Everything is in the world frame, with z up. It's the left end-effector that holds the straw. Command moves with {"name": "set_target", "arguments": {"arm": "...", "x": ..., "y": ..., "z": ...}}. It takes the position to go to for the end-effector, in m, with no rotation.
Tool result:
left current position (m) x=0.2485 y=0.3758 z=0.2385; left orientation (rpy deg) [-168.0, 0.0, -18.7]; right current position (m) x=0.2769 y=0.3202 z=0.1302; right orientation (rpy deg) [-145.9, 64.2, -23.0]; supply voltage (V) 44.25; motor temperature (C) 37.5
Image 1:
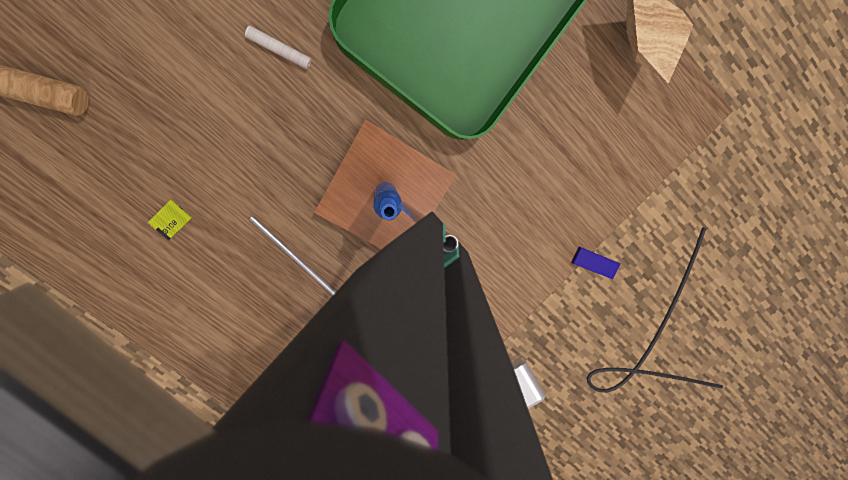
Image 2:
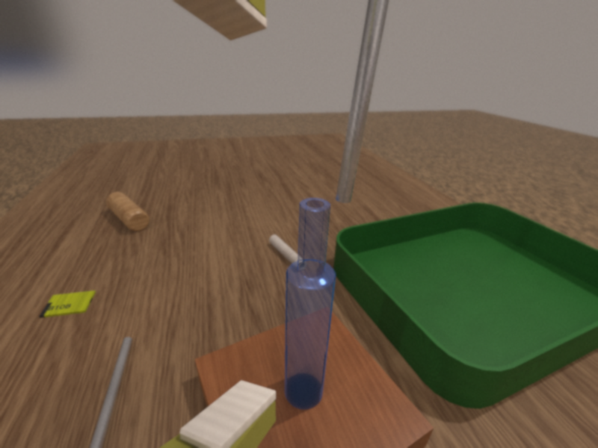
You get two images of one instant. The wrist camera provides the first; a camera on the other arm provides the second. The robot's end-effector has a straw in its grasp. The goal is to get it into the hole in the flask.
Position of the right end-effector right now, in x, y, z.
x=0.2769 y=0.3202 z=0.1302
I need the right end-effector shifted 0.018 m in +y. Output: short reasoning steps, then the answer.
Now at x=0.2769 y=0.3202 z=0.1302
Move by x=0.0000 y=0.0180 z=0.0000
x: 0.2769 + 0.0000 = 0.2769
y: 0.3202 + 0.0180 = 0.3382
z: 0.1302 + 0.0000 = 0.1302
So: {"name": "set_target", "arguments": {"arm": "right", "x": 0.2769, "y": 0.3382, "z": 0.1302}}
